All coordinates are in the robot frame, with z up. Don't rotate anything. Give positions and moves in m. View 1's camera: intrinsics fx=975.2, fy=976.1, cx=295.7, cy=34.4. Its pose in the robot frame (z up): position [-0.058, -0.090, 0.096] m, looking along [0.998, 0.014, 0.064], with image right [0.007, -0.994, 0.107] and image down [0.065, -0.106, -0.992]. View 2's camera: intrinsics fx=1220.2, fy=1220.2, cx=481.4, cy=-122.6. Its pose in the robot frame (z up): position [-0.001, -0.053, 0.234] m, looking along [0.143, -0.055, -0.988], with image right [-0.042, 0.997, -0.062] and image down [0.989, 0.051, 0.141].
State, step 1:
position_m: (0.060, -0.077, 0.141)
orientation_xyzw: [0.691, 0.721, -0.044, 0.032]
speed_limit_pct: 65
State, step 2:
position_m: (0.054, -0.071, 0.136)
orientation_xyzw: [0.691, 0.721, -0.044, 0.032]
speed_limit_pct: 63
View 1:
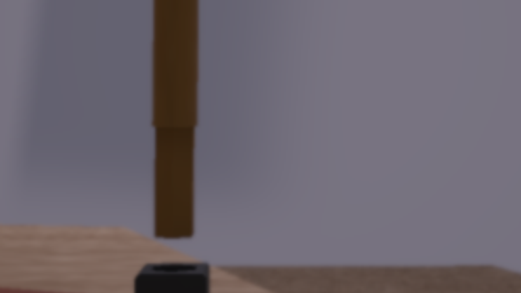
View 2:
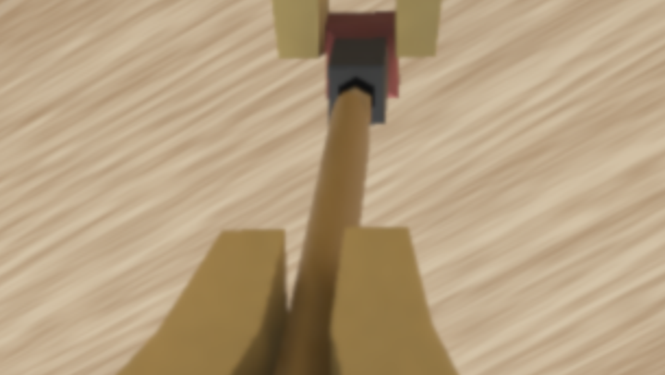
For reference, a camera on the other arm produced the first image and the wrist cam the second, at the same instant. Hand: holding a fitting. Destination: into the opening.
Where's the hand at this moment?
(0.054, -0.071, 0.136)
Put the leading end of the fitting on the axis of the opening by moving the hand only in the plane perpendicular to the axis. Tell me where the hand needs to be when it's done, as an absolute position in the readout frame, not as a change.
(0.054, -0.071, 0.136)
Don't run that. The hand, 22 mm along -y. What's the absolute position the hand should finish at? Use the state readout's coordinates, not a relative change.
(0.054, -0.093, 0.136)
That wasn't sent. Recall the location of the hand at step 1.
(0.060, -0.077, 0.141)
